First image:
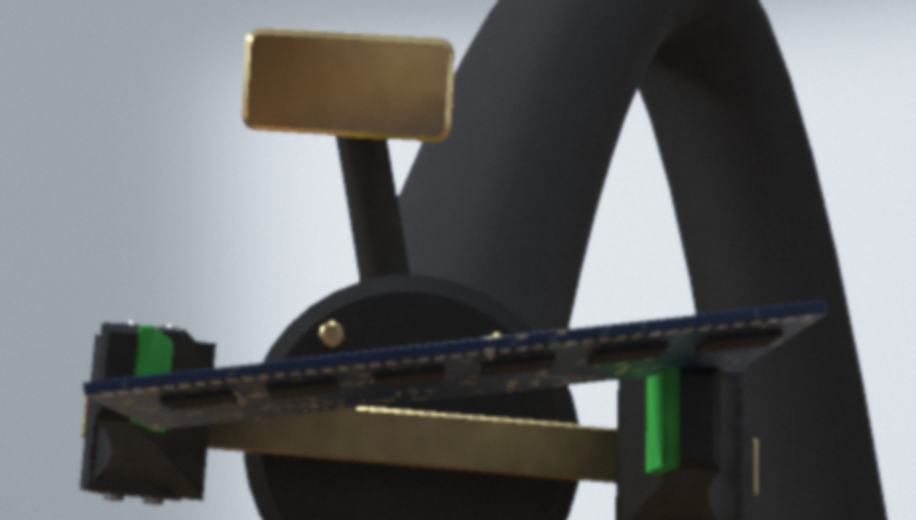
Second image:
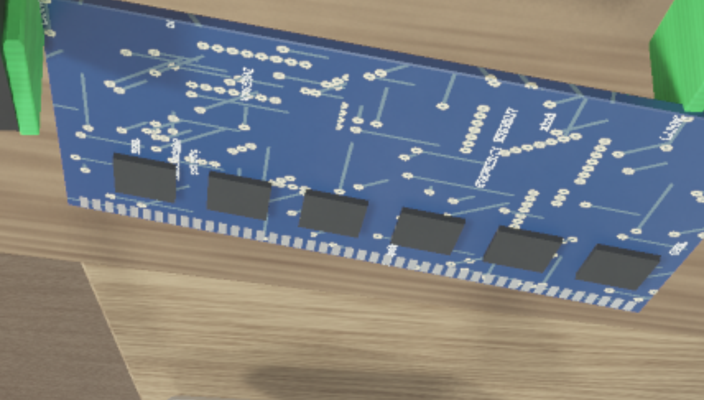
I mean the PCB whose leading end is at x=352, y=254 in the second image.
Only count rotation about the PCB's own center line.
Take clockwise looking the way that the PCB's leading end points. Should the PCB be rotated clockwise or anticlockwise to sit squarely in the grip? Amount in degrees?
anticlockwise, 11°
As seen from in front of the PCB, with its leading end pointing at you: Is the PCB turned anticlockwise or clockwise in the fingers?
anticlockwise
